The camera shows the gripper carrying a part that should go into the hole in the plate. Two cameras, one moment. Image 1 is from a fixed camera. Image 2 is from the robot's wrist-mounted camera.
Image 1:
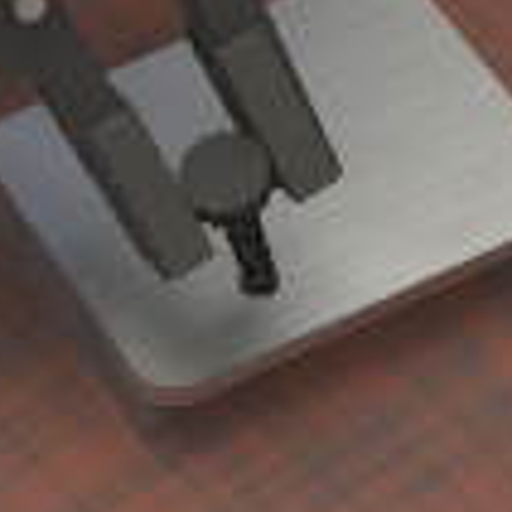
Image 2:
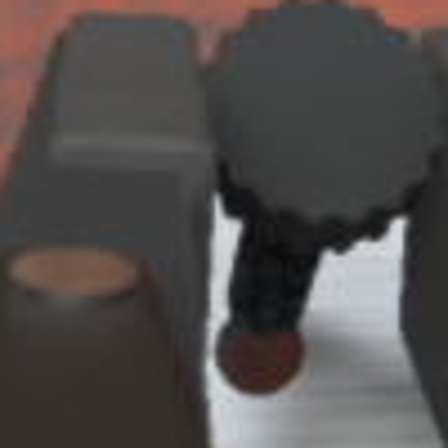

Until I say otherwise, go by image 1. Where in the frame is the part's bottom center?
(257, 267)
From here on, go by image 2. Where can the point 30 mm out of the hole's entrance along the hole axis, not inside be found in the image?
(155, 222)
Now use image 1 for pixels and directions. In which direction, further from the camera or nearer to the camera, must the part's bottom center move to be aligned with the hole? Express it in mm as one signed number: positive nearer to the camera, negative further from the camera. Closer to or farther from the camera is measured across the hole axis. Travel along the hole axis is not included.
-2.6
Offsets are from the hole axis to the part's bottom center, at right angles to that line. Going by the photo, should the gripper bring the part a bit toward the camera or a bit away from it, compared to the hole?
A bit away from the camera, 2.6 mm.
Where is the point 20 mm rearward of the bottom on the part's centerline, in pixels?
(237, 213)
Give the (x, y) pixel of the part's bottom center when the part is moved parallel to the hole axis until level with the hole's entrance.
(253, 293)
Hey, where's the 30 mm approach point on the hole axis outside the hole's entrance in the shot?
(277, 167)
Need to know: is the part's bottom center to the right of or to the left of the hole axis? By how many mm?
0.6 mm left
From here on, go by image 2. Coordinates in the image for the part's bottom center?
(265, 300)
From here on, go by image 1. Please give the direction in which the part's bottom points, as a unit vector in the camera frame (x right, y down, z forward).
[0.33, 0.32, 0.89]
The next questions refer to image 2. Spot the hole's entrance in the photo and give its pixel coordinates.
(258, 350)
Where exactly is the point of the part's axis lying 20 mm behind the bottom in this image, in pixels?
(294, 197)
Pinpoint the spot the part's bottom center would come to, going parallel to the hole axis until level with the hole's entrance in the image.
(284, 326)
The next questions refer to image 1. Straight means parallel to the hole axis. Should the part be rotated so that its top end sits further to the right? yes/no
yes
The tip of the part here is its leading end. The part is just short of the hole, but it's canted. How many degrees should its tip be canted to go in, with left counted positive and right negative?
+13°
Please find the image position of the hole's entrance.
(259, 280)
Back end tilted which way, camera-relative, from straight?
Toward the camera.
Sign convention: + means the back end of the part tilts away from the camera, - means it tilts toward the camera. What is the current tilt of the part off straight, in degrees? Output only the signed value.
-13
